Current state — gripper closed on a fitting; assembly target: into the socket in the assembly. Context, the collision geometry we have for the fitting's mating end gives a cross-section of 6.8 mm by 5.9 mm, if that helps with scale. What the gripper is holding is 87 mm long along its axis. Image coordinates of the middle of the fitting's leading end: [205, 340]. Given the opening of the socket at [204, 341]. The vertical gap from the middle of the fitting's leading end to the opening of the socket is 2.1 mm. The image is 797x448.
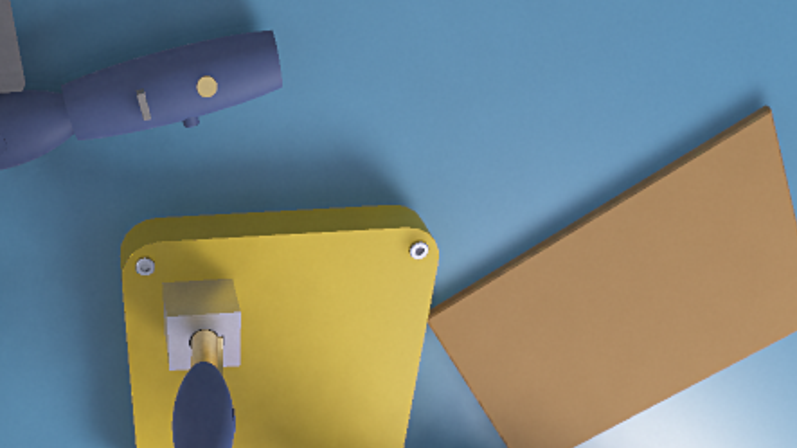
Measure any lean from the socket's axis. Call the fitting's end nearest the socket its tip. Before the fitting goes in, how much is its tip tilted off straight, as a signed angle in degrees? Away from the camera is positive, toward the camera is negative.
+2°
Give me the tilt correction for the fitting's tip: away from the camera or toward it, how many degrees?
Toward the camera, 2°
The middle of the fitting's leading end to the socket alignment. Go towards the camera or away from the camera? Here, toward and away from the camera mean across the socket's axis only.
Away
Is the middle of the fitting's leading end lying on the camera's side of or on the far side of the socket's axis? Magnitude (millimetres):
Camera's side, 1.7 mm
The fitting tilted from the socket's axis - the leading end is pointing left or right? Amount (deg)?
Right, 7°
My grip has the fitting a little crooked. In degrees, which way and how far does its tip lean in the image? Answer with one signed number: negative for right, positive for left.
-7°
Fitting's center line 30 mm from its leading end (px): [203, 427]
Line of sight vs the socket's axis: 35°
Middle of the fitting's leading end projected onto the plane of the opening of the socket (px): [204, 335]
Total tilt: 7°
